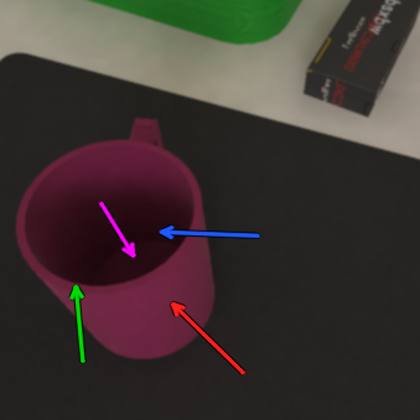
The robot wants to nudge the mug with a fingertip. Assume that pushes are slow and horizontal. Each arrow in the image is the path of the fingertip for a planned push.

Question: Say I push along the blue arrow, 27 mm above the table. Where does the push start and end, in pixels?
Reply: From [257, 235] to [161, 232]

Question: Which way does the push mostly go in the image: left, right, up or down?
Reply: left

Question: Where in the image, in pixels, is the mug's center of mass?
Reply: [138, 255]

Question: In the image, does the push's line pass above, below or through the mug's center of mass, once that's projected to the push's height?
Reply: Above it

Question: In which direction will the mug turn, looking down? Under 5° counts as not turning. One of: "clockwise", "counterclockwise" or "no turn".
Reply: counterclockwise
